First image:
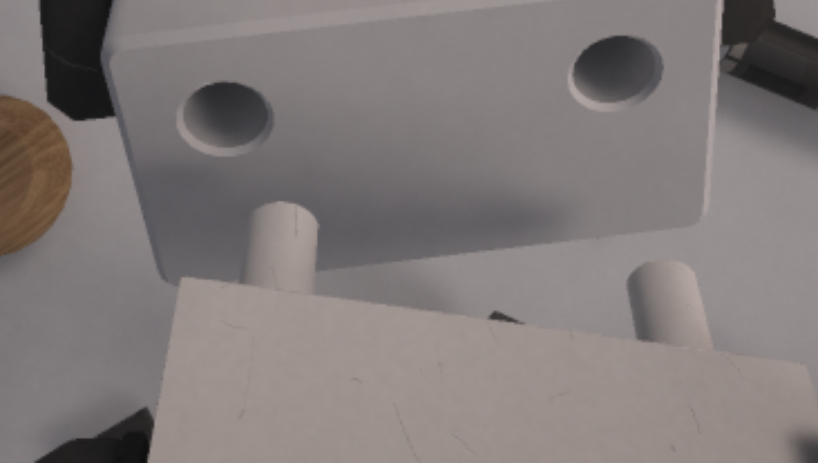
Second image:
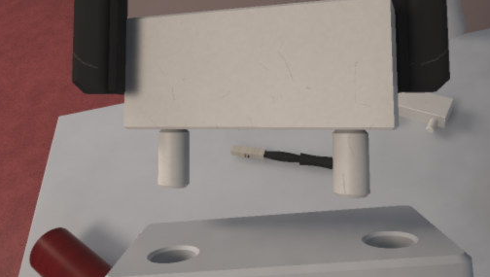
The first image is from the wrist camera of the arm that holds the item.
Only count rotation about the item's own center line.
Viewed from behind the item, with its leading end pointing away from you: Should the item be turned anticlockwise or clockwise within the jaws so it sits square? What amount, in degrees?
17.4° anticlockwise
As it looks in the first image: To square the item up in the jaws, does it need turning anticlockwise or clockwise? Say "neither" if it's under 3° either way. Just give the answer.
anticlockwise
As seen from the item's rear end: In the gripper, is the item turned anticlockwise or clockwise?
clockwise
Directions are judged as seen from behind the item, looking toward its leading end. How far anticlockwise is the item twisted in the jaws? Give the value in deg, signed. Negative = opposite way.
-17.4
